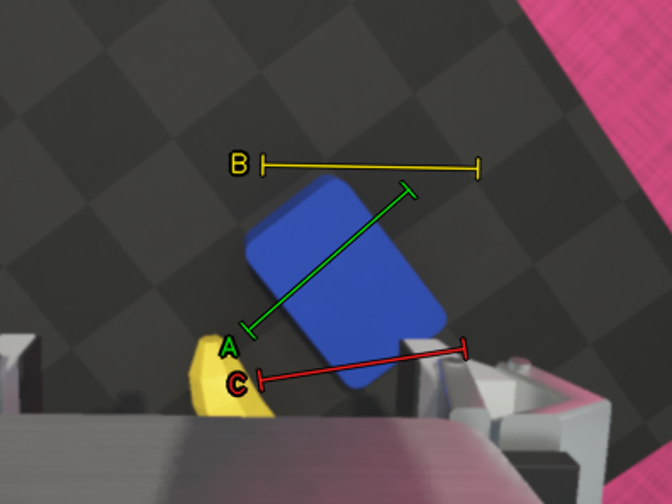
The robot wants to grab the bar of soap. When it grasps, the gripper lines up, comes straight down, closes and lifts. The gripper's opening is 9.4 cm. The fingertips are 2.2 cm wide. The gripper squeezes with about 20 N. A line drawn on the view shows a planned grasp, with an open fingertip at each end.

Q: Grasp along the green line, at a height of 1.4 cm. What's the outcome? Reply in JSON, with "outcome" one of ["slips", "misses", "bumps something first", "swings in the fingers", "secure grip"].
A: {"outcome": "secure grip"}
